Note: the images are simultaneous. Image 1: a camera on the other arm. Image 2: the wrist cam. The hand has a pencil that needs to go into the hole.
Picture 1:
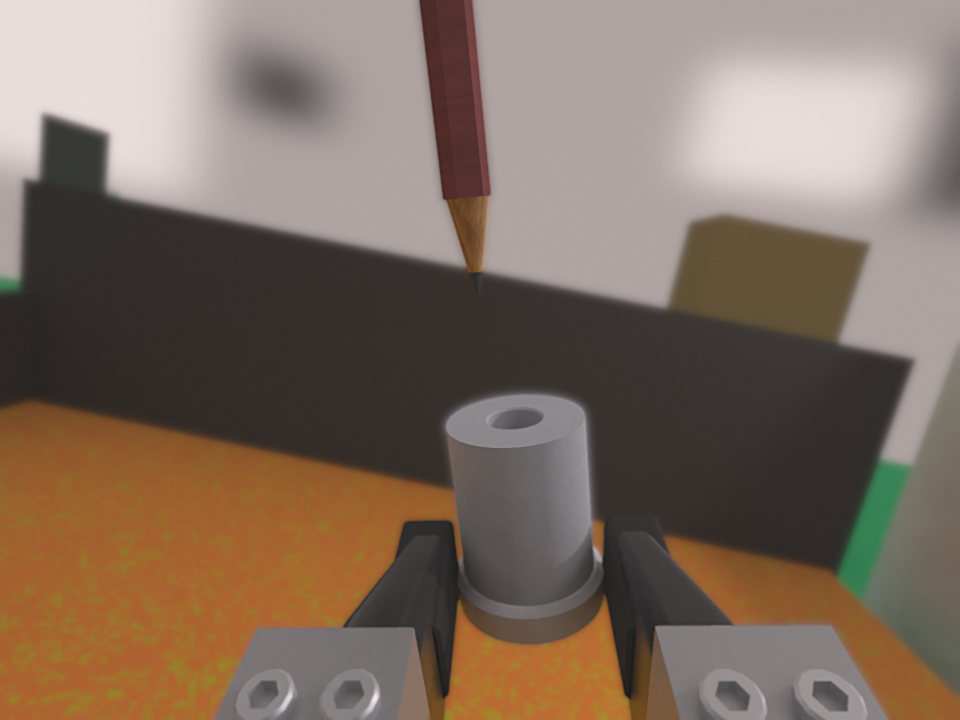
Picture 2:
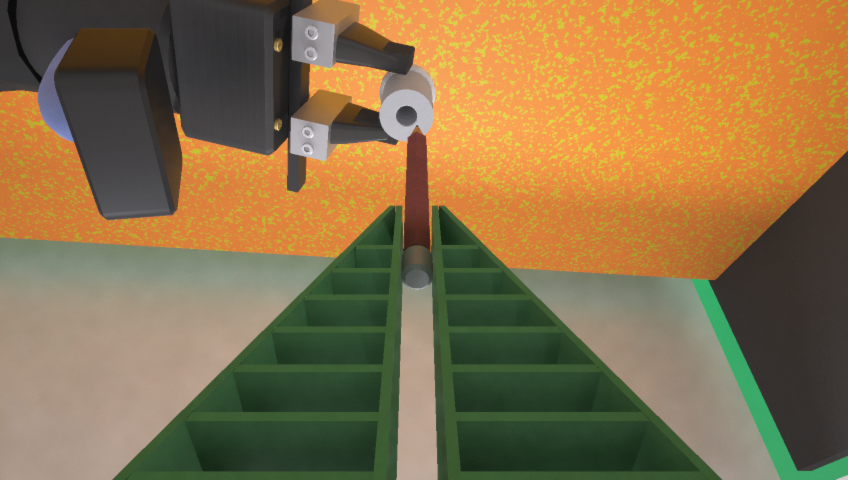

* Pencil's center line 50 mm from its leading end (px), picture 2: (417, 191)
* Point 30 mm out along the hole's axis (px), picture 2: (405, 146)
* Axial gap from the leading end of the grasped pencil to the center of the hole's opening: 19.0 mm
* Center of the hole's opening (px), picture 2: (406, 116)
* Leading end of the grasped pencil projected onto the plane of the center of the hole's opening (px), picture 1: (490, 411)
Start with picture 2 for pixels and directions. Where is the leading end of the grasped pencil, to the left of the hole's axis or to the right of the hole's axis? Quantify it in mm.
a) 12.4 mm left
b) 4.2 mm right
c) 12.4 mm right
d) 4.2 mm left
b
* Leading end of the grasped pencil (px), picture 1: (477, 294)
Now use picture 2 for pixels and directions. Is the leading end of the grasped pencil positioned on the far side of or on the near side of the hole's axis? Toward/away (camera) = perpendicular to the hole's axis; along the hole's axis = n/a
Near side
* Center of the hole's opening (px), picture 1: (514, 417)
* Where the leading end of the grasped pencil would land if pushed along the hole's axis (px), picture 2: (417, 107)
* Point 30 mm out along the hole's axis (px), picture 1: (495, 218)
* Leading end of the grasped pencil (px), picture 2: (417, 126)
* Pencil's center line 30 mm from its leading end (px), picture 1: (454, 79)
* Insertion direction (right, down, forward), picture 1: [0.11, 0.96, 0.27]
